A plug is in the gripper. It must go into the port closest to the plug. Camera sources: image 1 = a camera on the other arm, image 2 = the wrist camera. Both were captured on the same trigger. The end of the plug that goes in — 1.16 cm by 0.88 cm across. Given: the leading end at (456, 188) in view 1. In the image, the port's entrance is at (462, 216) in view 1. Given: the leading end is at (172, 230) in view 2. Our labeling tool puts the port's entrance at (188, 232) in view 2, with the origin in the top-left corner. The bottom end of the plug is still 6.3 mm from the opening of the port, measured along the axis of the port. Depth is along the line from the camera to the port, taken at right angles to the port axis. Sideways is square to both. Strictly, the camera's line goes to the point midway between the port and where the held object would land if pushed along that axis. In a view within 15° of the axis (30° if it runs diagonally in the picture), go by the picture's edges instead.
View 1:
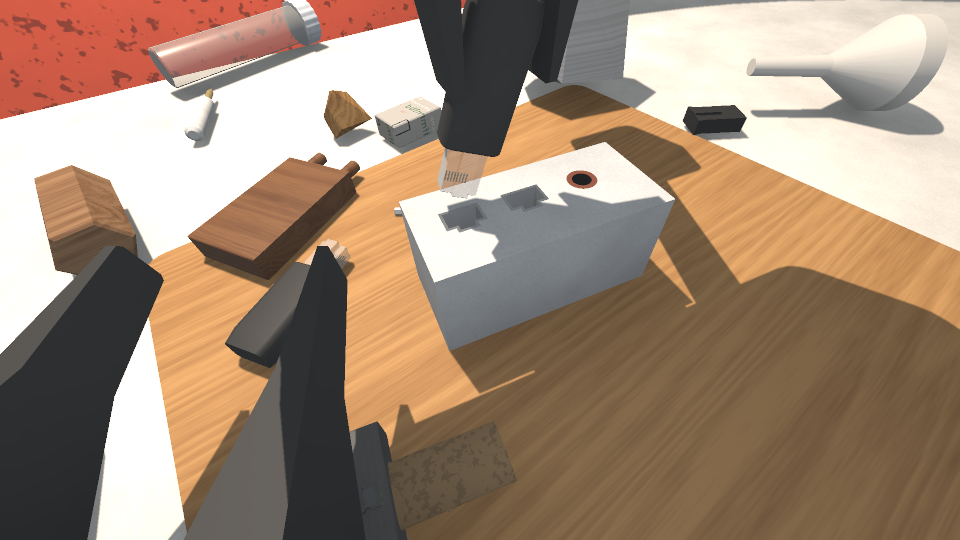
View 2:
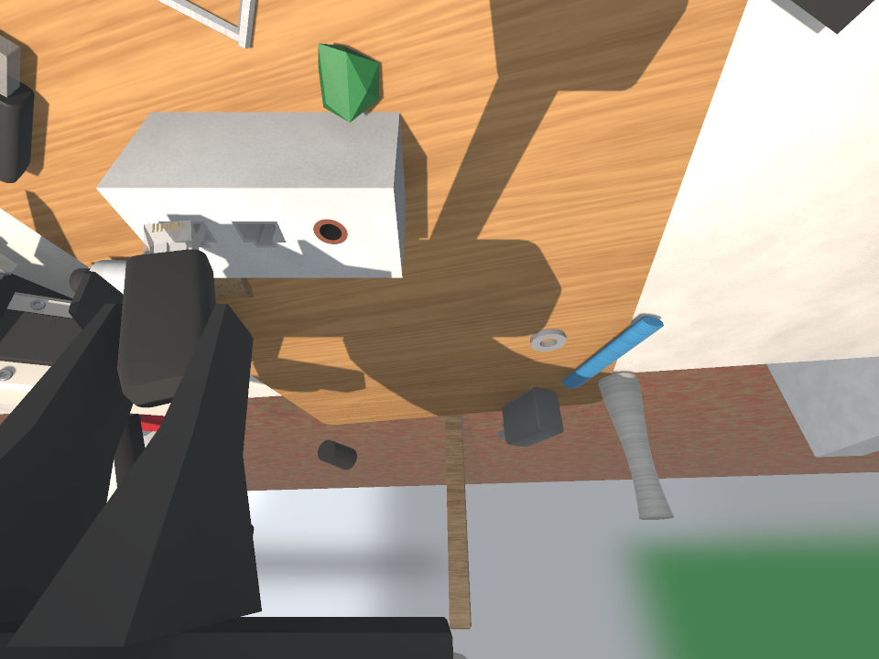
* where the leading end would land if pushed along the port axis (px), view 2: (179, 215)
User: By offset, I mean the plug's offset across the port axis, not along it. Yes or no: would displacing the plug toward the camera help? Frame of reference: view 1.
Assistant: Yes
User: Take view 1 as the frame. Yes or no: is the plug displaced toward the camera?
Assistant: No
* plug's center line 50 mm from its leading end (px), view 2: (172, 376)
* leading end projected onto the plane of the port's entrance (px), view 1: (458, 203)
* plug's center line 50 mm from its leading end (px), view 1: (505, 8)
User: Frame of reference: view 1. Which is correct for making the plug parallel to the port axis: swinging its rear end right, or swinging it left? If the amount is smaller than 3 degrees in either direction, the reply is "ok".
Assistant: left
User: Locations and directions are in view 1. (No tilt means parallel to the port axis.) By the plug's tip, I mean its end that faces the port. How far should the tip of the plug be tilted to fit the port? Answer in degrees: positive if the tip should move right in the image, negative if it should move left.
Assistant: +19°
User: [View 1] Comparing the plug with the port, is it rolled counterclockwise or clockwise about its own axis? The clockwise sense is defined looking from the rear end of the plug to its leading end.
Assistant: clockwise
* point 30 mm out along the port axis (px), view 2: (151, 310)
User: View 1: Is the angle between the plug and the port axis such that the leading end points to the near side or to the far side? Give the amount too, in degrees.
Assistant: near side, 6 degrees
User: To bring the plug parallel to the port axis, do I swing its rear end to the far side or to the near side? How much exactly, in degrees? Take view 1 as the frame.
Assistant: near side, 6 degrees
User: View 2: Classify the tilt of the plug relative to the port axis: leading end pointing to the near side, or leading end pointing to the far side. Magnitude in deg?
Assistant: far side, 14 degrees
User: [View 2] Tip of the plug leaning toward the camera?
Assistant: No
